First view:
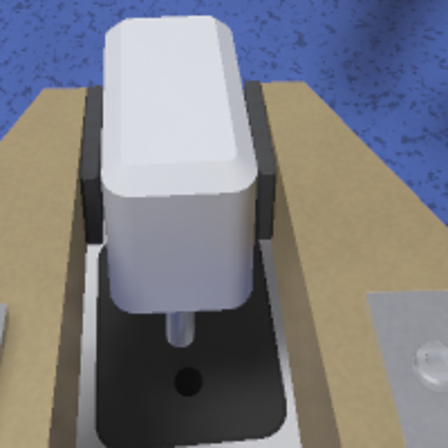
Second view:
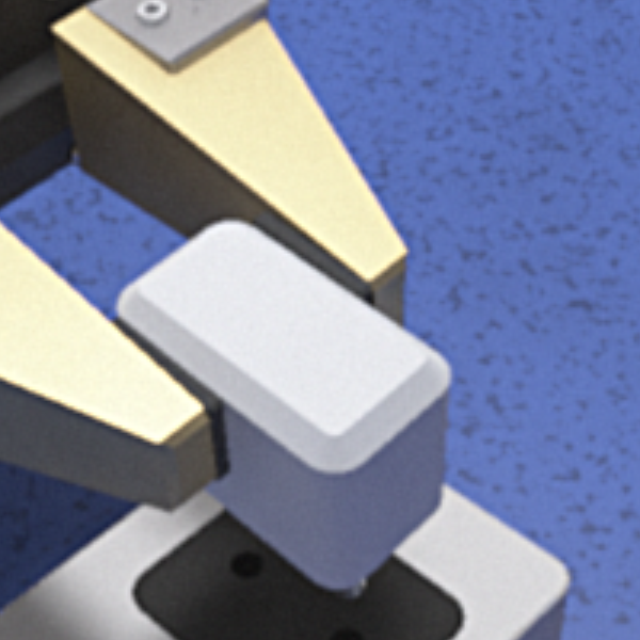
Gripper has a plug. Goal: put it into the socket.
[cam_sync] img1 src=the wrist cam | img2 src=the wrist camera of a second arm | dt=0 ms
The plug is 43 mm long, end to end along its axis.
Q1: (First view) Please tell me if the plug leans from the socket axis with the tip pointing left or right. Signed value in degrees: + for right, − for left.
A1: -5

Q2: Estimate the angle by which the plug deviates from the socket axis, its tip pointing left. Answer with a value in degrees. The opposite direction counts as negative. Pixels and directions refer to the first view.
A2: 5

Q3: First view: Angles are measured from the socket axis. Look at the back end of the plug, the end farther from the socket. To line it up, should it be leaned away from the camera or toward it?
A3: Toward it
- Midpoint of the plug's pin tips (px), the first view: (176, 282)
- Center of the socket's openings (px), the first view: (184, 326)
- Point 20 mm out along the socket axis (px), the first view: (174, 256)
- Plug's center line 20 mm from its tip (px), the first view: (175, 197)
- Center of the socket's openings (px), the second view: (295, 602)
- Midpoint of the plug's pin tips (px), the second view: (293, 541)
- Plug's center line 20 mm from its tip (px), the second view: (287, 449)
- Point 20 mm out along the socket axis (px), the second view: (290, 506)
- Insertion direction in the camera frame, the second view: [0.05, 0.72, 0.69]
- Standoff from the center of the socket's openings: 12.9 mm
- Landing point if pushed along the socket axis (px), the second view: (297, 601)
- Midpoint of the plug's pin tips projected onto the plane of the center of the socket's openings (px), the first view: (183, 326)

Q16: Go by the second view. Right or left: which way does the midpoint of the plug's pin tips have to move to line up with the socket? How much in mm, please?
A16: 0.2 mm left
